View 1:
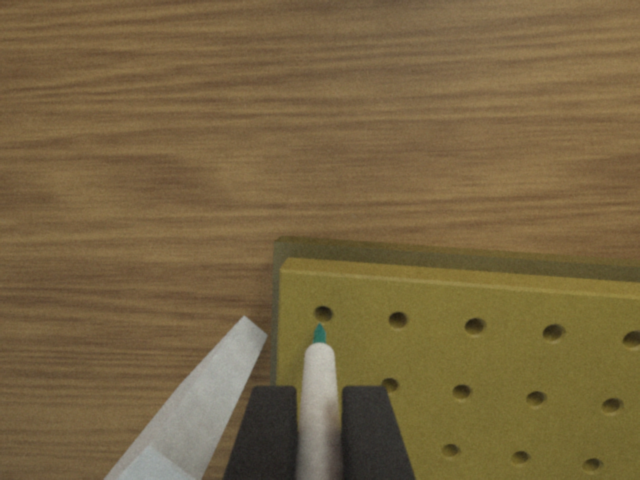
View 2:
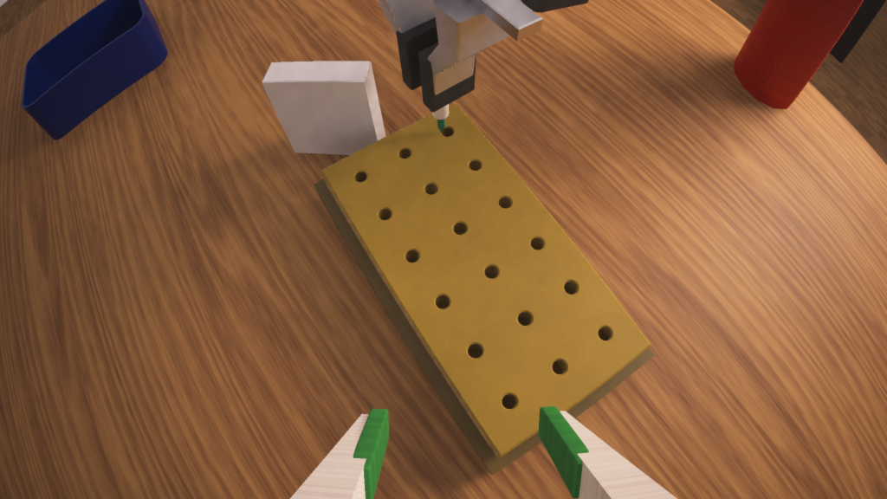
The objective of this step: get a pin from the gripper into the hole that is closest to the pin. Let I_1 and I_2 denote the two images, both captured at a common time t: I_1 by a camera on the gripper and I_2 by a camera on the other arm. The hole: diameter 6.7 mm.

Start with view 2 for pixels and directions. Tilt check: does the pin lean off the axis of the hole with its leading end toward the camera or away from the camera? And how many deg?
Away, 3.6°
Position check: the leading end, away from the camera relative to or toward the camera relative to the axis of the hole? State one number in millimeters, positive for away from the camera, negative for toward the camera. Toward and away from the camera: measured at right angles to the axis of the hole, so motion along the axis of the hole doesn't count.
-0.7
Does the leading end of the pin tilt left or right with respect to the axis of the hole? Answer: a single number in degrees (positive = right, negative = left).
+0.1
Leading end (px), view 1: [319, 323]
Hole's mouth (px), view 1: [323, 315]
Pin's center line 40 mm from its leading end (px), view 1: [319, 428]
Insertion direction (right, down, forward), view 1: [0.05, -0.18, 0.98]
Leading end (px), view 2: [441, 132]
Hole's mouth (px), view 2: [447, 131]
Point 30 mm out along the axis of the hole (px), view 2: [446, 95]
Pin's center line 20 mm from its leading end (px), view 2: [440, 110]
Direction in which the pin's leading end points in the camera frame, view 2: [0.02, 0.35, 0.94]
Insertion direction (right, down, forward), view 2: [0.02, 0.41, 0.91]
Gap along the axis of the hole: 0.2 mm
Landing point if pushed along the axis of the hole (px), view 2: [441, 132]
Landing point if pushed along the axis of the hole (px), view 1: [319, 322]
